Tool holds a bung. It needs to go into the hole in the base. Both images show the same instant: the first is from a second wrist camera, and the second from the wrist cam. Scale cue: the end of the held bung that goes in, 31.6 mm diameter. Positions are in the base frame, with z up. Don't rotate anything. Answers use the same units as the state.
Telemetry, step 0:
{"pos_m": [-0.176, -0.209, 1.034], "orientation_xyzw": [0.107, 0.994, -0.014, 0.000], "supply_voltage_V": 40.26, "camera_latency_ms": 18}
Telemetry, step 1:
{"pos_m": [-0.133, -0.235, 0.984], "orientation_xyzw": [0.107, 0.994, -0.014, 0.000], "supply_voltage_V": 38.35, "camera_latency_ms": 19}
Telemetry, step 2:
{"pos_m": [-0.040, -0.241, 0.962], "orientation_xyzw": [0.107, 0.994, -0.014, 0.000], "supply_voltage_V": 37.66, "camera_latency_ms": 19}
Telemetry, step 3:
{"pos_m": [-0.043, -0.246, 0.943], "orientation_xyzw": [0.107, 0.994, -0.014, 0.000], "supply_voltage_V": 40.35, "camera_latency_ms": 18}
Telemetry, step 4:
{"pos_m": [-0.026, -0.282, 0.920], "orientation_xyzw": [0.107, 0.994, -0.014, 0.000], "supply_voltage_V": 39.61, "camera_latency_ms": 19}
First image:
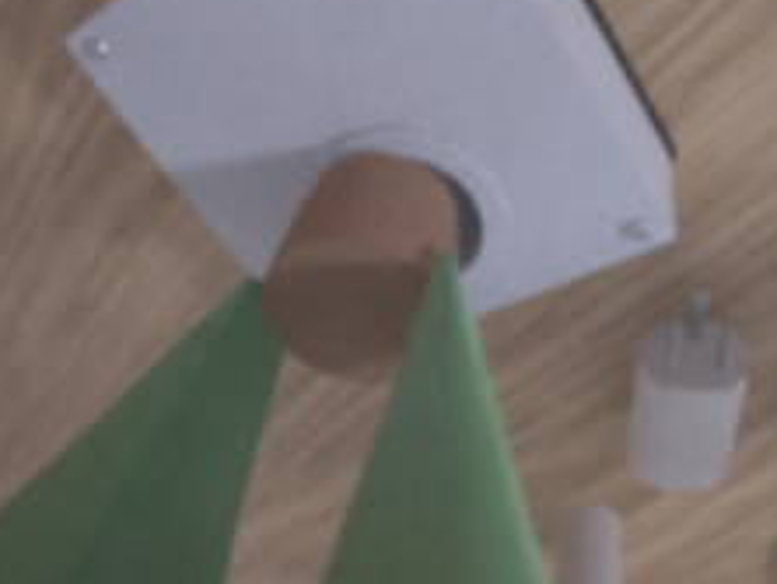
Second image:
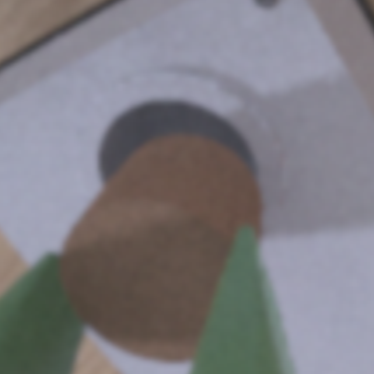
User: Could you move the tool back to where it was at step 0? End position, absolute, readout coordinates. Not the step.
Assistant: [-0.176, -0.209, 1.034]
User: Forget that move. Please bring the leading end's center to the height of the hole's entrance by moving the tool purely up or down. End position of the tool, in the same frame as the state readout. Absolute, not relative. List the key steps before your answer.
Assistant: Now at [-0.026, -0.282, 0.920]
Move by [0.000, 0.000, -0.002]
x: -0.026 + 0.000 = -0.026
y: -0.282 + 0.000 = -0.282
z: 0.920 - 0.002 = 0.918
=> [-0.026, -0.282, 0.918]
